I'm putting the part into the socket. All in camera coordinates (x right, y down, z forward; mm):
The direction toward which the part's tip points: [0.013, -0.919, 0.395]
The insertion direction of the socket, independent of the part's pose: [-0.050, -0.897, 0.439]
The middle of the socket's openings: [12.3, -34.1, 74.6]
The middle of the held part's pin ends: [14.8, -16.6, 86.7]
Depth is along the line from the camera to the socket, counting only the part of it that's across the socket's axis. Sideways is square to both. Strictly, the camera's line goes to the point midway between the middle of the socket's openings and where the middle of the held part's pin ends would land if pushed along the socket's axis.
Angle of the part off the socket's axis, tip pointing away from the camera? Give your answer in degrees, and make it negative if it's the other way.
-2

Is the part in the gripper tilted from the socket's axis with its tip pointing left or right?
right

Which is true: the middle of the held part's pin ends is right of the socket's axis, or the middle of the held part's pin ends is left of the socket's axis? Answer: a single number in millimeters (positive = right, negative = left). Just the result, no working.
-2.9

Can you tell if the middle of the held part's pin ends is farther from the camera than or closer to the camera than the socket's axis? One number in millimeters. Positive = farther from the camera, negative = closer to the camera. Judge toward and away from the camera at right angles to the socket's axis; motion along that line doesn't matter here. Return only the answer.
18.5
